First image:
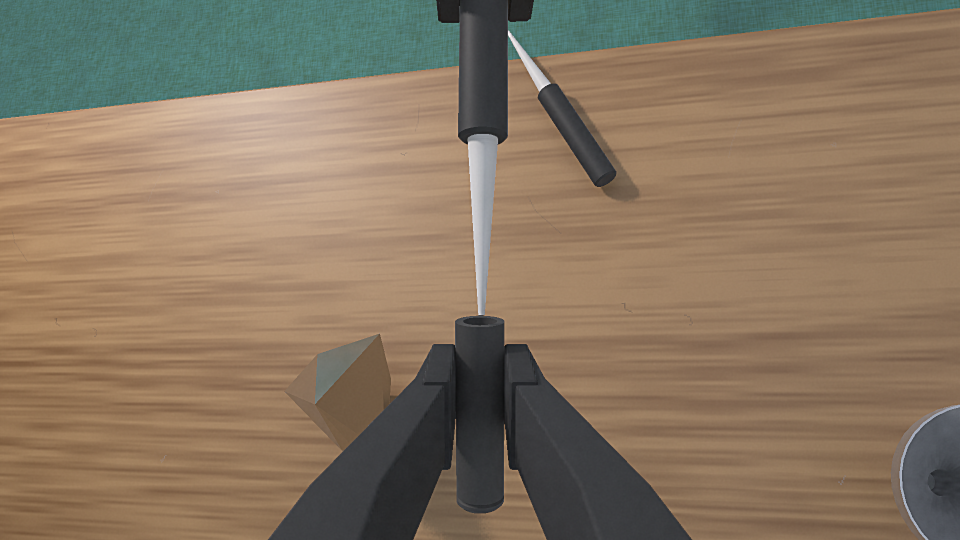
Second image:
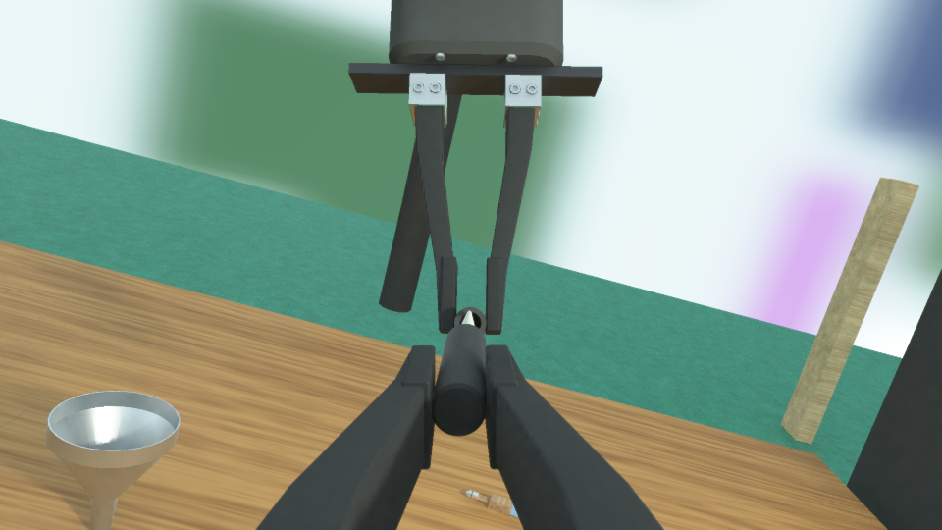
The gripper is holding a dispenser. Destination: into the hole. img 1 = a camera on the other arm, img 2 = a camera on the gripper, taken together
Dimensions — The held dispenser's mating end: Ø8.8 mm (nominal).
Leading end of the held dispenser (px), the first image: (481, 315)
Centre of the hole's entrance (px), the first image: (479, 321)
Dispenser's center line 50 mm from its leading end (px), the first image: (482, 143)
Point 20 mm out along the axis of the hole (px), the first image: (479, 251)
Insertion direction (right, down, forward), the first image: [0.00, 0.99, 0.16]
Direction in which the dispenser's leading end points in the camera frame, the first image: [-0.01, 0.98, -0.17]
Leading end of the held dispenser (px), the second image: (469, 312)
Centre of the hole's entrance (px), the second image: (470, 322)
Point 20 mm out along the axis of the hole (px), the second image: (469, 317)
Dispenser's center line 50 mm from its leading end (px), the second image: (466, 341)
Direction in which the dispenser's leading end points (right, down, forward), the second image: [0.02, -0.14, 0.99]
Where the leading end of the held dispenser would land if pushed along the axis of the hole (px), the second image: (469, 313)
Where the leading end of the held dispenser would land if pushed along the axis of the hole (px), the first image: (481, 324)
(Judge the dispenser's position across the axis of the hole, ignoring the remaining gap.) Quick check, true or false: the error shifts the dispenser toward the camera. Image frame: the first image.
True
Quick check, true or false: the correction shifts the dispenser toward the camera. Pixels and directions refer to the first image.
False
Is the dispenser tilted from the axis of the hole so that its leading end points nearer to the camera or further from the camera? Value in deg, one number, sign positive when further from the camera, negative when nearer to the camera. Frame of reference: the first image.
-19
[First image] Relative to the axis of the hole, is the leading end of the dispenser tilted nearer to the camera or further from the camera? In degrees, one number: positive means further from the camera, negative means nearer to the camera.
-19
